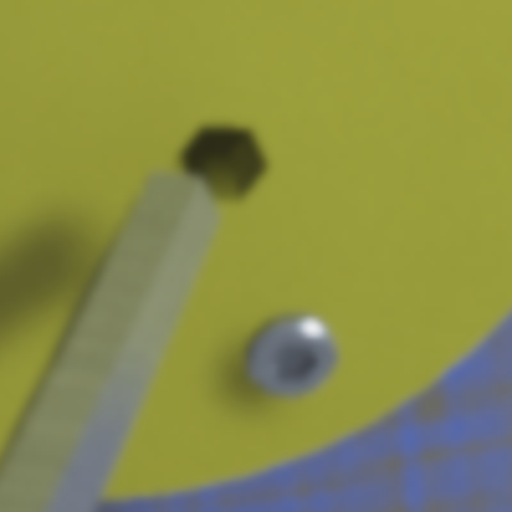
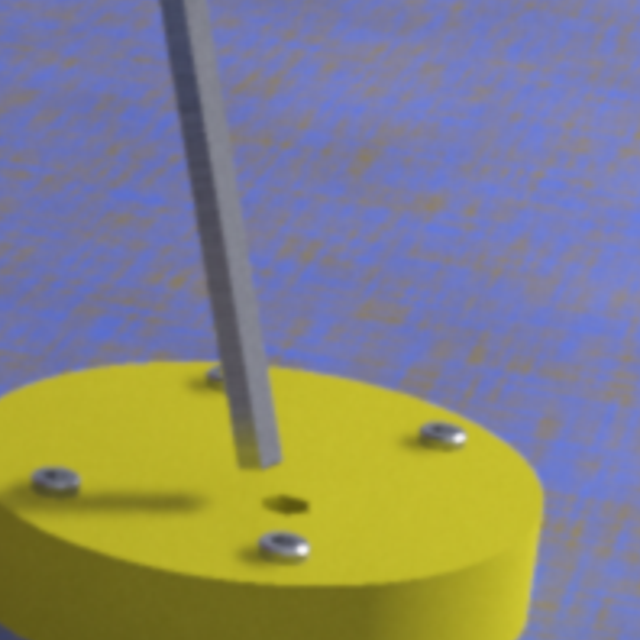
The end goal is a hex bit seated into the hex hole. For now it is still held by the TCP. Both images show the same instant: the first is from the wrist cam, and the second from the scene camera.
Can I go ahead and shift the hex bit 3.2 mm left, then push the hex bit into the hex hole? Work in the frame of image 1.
Not yet. That move goes the wrong way. Swing the hex bit's rear end 16° right and 5° away from the camera, pivoting on its tip. Twist it 3° clockwise, as seen from its rear end. Shift the hex bit 3.2 mm right. Then slide it straight in.
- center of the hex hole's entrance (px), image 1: [221, 164]
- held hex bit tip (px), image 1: [175, 208]
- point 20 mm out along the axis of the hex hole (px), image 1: [263, 326]
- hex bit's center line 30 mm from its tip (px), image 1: [54, 463]
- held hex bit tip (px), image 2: [260, 464]
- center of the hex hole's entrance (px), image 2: [285, 504]
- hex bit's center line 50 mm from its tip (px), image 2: [183, 6]
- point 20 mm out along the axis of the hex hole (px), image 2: [304, 331]
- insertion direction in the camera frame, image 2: [-0.08, 0.91, 0.41]
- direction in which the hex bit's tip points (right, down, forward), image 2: [0.17, 0.94, 0.28]
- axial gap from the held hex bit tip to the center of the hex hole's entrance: 4.2 mm
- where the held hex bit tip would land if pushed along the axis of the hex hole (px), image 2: [256, 500]
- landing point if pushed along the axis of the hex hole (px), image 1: [168, 176]

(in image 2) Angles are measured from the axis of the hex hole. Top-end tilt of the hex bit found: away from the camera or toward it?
The top end is tilted 7° away from the camera.
